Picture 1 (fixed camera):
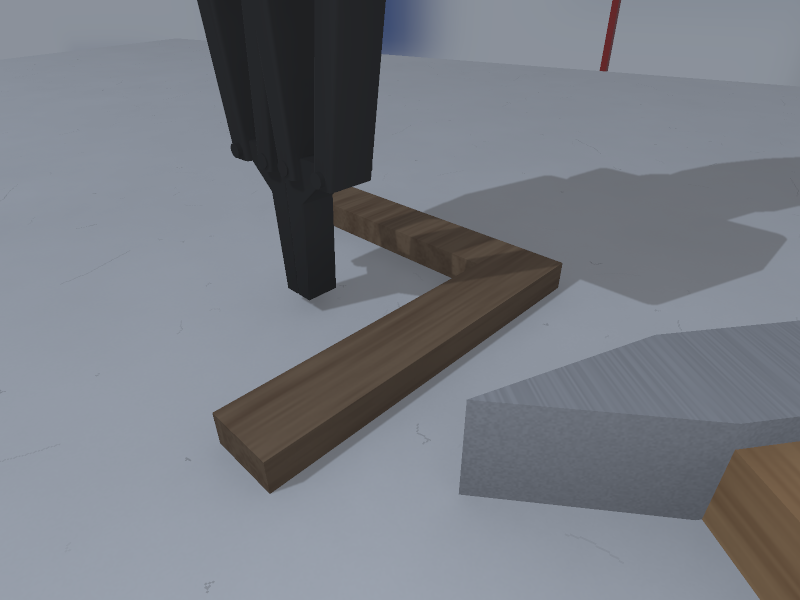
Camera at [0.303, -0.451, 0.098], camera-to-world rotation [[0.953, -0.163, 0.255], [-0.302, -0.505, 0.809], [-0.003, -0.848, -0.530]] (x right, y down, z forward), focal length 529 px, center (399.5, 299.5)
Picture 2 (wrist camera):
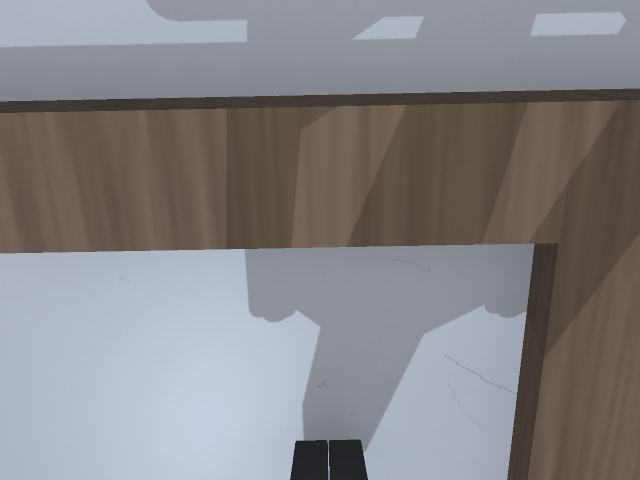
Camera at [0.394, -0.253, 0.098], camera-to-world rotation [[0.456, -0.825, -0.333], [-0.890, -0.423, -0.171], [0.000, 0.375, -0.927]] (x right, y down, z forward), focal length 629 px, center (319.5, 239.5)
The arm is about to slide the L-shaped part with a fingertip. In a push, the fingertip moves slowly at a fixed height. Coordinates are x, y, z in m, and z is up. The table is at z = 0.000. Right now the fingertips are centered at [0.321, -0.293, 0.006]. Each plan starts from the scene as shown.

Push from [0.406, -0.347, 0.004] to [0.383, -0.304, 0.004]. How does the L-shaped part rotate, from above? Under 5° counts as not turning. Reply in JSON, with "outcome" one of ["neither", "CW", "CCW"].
{"outcome": "CCW"}

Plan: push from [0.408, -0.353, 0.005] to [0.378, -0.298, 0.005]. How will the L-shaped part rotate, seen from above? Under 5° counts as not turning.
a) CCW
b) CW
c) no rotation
a
